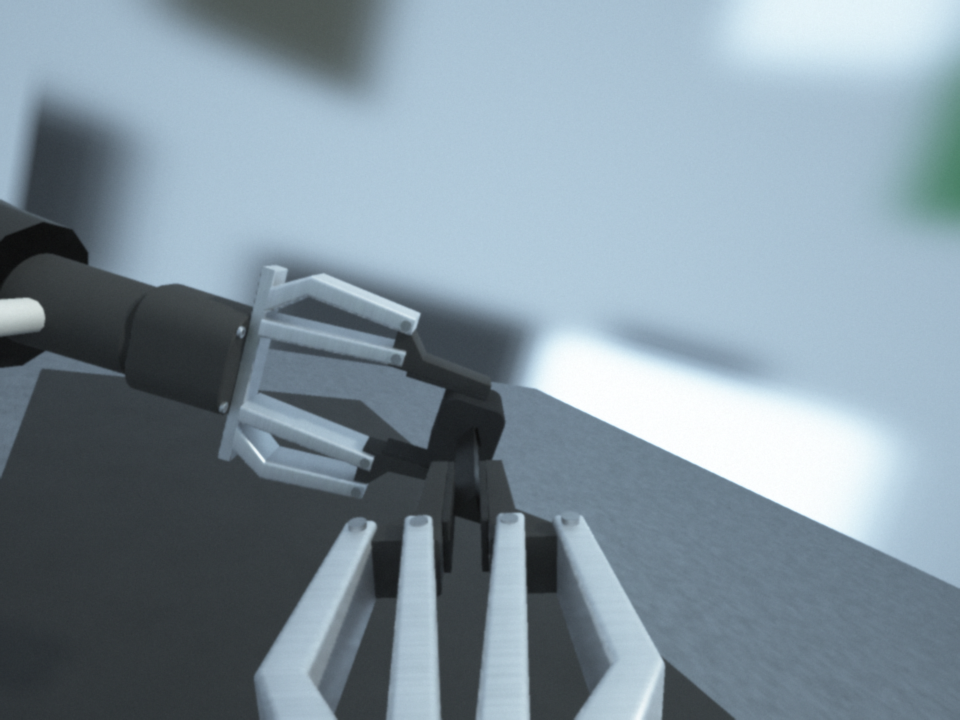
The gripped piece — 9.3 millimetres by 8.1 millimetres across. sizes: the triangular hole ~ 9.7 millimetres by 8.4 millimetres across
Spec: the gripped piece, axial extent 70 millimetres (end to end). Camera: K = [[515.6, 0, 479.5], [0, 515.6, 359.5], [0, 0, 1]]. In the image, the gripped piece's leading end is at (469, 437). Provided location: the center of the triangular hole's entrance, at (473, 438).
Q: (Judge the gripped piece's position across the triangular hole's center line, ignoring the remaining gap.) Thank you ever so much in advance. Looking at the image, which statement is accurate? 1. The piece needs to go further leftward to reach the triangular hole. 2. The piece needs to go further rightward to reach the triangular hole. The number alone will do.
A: 2

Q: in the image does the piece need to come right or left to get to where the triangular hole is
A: right

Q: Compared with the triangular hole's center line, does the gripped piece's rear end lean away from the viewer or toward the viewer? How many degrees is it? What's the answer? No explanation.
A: Toward, 3°

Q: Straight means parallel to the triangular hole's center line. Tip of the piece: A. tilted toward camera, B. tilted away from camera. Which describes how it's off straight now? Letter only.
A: B

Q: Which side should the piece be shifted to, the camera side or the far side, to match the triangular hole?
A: The far side, 1.6 mm.

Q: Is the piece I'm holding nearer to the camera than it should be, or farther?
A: It's nearer than it should be.

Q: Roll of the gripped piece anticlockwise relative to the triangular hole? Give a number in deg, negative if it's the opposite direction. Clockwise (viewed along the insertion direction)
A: 0
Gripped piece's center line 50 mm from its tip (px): (469, 483)
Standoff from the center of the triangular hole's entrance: 2.9 mm
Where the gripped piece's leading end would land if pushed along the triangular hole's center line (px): (469, 434)
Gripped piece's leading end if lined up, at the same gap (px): (473, 441)
